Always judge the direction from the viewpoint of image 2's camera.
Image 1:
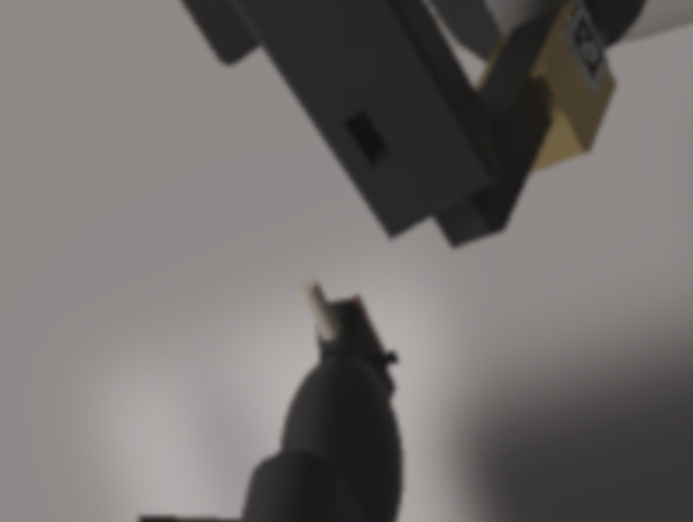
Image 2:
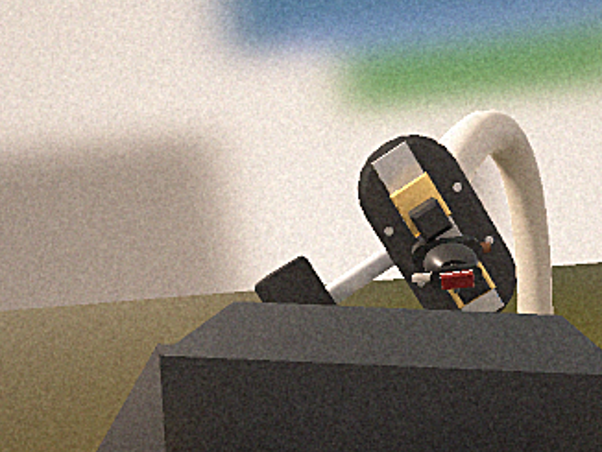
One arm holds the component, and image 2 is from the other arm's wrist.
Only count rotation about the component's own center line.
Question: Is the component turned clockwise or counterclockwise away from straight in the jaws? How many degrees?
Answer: clockwise, 26°
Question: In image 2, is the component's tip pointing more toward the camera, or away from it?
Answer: toward
